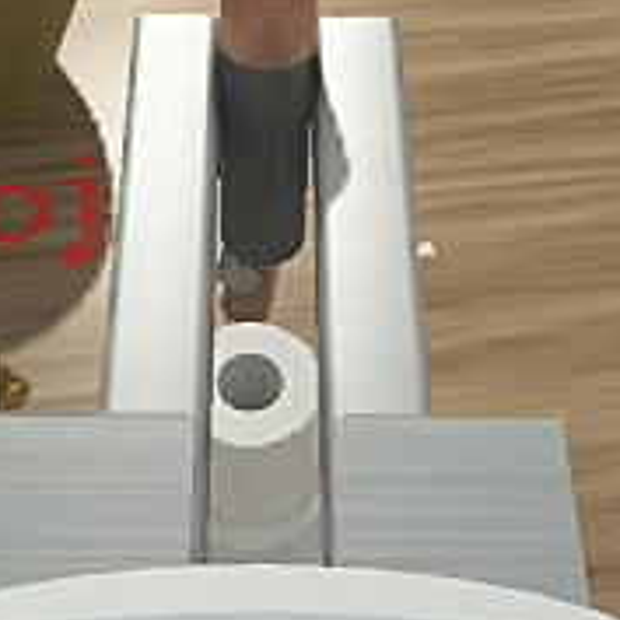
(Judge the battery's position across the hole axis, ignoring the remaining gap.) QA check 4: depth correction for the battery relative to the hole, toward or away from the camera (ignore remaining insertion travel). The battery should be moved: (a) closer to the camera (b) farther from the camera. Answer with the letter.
b
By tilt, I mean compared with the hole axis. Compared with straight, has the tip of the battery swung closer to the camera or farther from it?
closer
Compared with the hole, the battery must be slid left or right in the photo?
Left
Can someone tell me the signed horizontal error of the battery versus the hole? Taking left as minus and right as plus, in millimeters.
+1.7 mm
